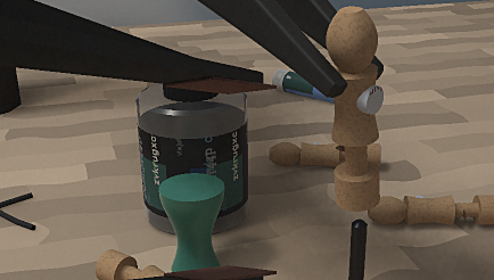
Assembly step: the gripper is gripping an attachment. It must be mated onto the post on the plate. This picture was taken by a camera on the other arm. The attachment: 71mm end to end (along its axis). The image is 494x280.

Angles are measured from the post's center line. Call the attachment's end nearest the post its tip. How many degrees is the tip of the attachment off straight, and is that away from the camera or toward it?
6°, away from the camera
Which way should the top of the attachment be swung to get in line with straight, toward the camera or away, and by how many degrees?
Away from the camera, 6°
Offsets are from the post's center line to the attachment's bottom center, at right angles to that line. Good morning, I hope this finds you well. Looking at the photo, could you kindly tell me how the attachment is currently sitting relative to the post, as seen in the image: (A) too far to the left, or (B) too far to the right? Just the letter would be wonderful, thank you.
A
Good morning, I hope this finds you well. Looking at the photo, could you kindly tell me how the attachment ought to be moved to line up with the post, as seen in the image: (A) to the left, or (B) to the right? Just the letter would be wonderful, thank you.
B
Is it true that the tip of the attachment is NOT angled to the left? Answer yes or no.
yes
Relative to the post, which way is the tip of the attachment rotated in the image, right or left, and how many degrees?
Right, 5 degrees
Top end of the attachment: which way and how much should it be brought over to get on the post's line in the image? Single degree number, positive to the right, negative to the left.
5°
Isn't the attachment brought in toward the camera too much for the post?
No
